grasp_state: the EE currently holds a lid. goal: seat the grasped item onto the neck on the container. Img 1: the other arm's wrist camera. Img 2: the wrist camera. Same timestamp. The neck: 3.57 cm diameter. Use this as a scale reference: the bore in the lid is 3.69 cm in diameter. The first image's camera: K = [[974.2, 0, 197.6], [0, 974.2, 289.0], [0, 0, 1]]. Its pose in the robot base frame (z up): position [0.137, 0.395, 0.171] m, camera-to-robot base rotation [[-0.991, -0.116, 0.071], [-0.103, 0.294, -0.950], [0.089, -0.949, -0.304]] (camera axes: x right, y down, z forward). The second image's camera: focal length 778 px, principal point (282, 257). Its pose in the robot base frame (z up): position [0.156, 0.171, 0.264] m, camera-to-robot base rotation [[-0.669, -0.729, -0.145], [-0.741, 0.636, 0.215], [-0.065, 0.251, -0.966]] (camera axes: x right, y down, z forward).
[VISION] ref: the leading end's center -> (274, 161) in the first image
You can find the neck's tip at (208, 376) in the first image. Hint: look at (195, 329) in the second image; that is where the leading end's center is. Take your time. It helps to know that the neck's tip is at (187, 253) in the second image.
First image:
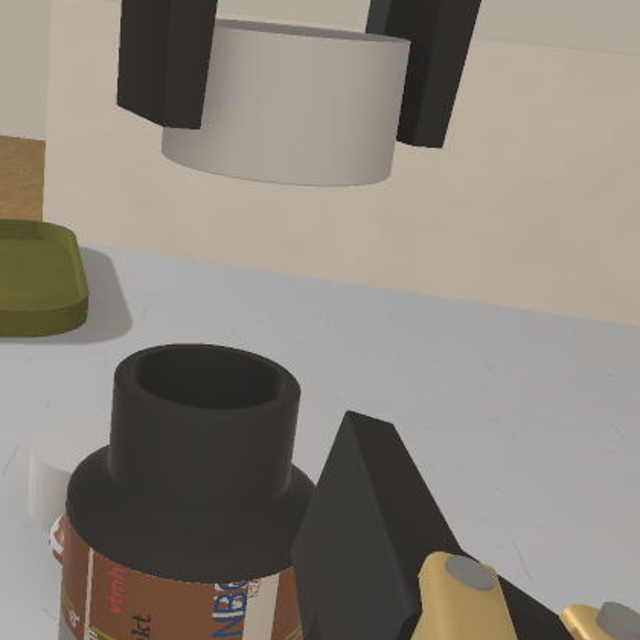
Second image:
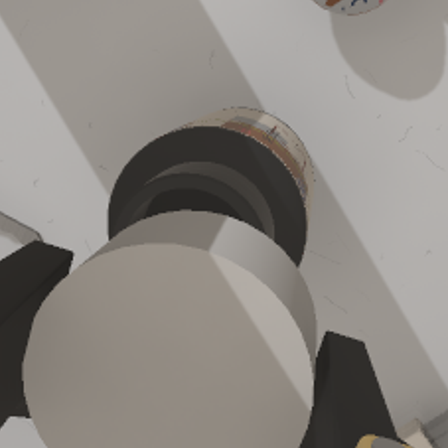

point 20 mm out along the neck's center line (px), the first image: (218, 276)
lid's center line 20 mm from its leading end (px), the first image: (287, 48)
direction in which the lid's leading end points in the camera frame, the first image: [-0.09, 0.95, 0.30]
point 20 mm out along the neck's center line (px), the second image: (169, 278)
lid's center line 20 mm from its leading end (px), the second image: (171, 376)
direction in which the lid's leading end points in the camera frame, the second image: [0.06, -0.25, 0.97]
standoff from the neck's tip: 41.4 mm
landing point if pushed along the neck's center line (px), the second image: (227, 266)
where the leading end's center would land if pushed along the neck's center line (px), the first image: (250, 372)

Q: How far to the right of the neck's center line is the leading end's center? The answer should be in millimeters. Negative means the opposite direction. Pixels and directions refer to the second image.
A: 8.8

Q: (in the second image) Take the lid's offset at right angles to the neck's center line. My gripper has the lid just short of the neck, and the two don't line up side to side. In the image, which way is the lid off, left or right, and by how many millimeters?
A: Right, 8.8 mm

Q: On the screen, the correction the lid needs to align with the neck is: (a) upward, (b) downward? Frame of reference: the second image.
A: (a) upward

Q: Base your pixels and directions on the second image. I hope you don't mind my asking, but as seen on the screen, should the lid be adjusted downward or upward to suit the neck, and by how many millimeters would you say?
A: Upward, 2.8 mm
